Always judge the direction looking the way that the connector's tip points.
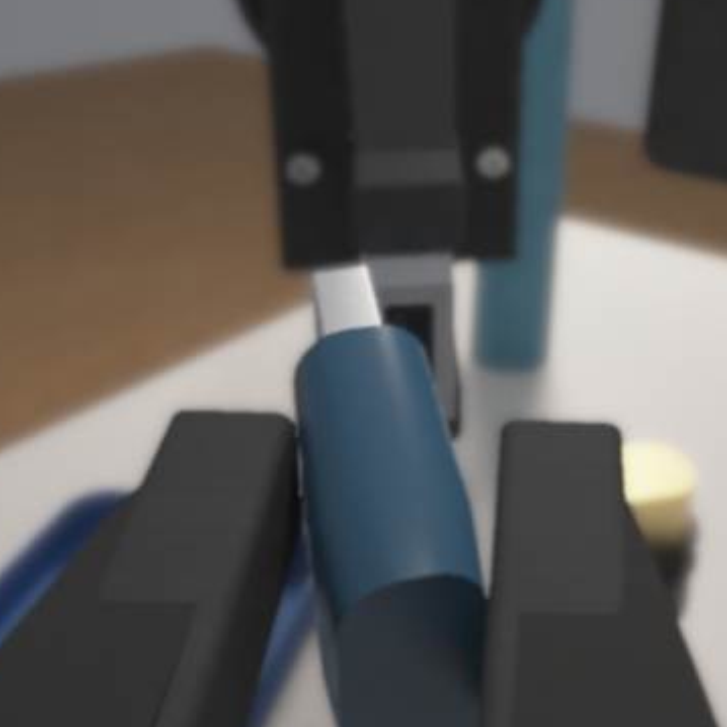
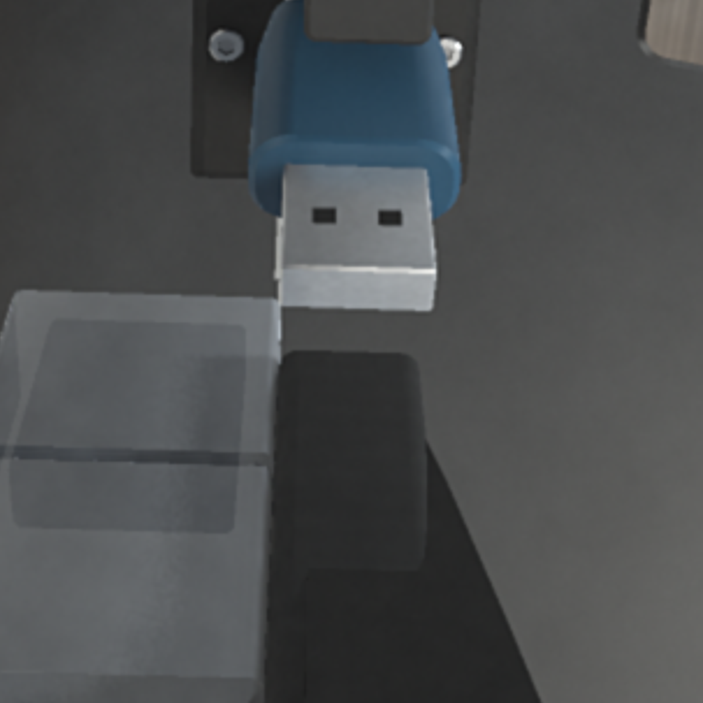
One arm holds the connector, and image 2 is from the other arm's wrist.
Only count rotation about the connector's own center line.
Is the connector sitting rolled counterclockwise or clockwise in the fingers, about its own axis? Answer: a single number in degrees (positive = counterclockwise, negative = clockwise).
0
